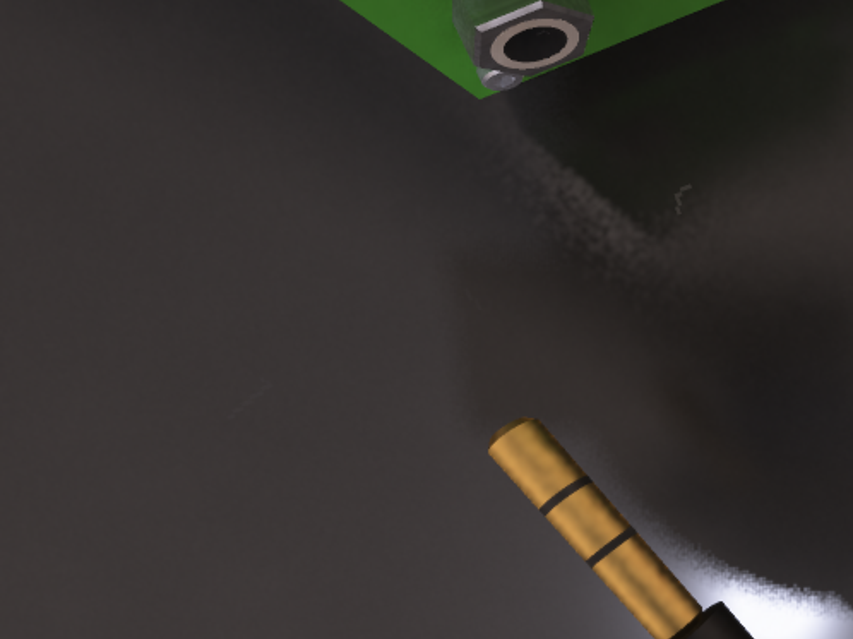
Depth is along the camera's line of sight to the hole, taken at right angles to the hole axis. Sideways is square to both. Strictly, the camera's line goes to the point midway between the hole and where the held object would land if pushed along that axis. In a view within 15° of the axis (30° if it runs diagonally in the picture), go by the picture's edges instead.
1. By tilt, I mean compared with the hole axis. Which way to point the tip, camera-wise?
Toward the camera.
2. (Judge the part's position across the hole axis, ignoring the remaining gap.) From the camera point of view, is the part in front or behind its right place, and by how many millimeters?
In front, 4.7 mm
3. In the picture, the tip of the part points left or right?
left
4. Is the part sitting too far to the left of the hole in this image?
Yes
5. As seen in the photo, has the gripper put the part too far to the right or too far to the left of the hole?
It has put it too far to the left.
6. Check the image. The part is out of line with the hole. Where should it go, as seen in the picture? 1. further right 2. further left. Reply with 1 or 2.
1
